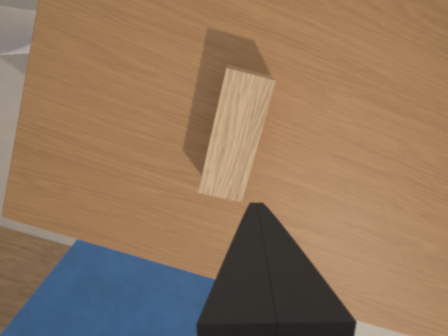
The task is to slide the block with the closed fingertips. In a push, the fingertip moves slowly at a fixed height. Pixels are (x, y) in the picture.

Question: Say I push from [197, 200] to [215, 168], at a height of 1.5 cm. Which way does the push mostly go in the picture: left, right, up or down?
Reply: up

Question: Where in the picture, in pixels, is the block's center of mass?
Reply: [234, 134]

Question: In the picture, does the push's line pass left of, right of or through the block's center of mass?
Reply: Through it

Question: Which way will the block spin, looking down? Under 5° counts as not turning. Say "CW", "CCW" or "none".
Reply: none
